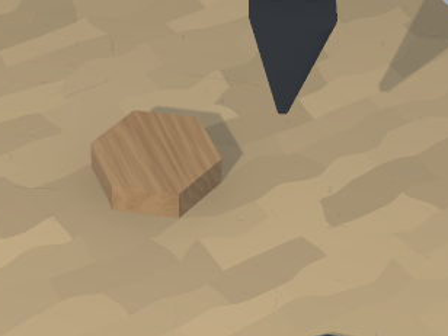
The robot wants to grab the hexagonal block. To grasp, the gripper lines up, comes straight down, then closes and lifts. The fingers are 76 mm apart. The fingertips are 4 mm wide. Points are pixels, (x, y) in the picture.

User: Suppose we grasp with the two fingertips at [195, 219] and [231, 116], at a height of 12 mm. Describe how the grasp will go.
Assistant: It slips out as the fingers close.
